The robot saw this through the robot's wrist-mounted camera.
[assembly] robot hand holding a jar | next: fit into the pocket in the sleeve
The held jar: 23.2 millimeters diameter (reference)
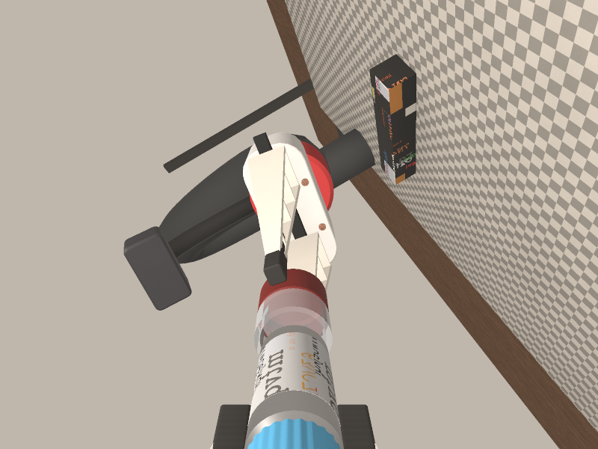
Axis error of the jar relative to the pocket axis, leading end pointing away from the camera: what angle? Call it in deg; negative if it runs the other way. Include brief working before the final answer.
If it were straight, the jar would be seen about 38° from end-on
It's seen about 27° from end-on
Its tail end leans 38 - 27 = 11° toward the camera, so its leading end points away from the camera
So: 11
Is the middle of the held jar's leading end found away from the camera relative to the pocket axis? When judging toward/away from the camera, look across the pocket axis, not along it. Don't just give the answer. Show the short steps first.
Leading end at [294, 354], pocket at [293, 340]
Gap along the axis ≈ 17.1 mm
Pushed straight in, it lands at [294, 325]
Its miss has a component of 14.7 px toward the camera
Scale that way ≈ 2.23 px/mm
Offset = 14.7 / 2.23 = 6.6 mm
So: no
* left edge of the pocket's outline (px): [259, 340]
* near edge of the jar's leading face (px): [294, 328]
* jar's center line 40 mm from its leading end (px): [294, 431]
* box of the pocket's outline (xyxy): [259, 311, 326, 367]
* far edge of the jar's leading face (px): [294, 380]
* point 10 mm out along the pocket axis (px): [293, 357]
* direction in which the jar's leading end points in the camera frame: [0.00, -0.19, 0.98]
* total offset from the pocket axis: 6.6 mm
